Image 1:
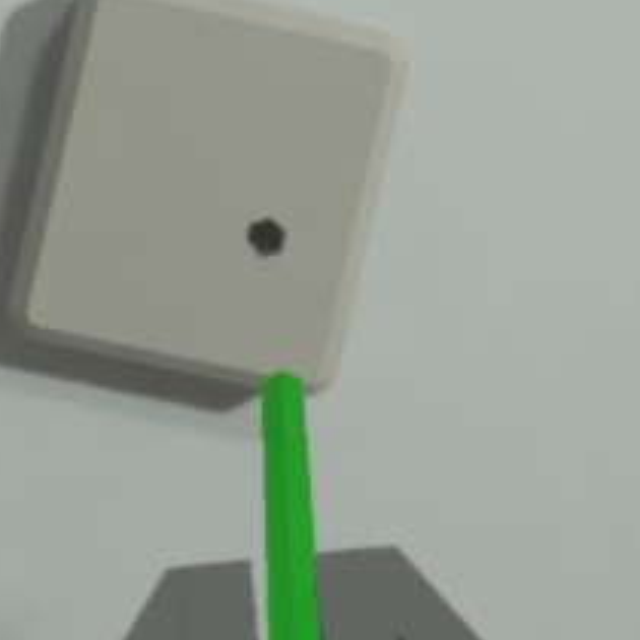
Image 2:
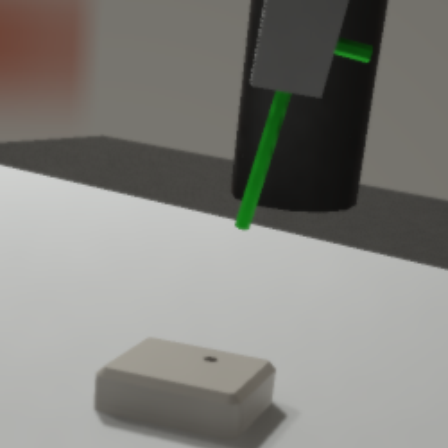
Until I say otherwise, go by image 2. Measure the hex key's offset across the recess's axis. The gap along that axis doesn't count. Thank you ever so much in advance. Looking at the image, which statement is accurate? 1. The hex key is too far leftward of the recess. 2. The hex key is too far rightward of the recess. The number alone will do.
2
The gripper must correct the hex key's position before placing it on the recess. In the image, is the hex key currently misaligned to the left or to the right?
To the right
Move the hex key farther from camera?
Yes
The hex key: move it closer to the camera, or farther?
Farther
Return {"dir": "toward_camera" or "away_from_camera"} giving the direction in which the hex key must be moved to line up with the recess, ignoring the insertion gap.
{"dir": "away_from_camera"}
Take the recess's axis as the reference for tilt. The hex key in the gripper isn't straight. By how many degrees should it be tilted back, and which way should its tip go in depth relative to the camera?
4°, tip toward the camera
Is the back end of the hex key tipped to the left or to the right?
right
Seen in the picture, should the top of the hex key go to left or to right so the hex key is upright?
left
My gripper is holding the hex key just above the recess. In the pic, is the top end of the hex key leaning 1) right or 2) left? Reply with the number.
1
